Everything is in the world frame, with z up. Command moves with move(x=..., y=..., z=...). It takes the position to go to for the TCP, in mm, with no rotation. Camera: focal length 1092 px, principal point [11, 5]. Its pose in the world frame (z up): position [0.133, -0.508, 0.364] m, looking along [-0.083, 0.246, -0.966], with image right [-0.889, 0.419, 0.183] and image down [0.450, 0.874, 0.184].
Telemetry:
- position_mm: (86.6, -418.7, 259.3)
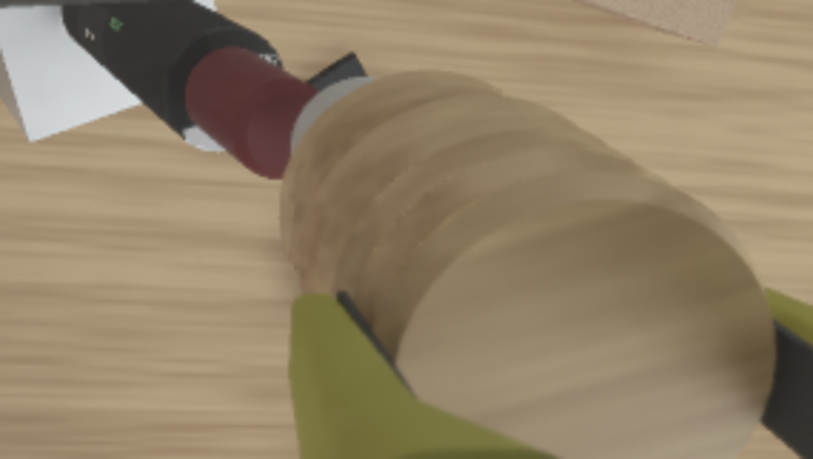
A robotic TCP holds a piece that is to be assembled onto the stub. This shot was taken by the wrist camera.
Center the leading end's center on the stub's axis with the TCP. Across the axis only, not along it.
move(x=93.8, y=-420.0, z=259.3)
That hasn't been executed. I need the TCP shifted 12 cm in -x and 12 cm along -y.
move(x=-33.4, y=-538.7, z=259.3)
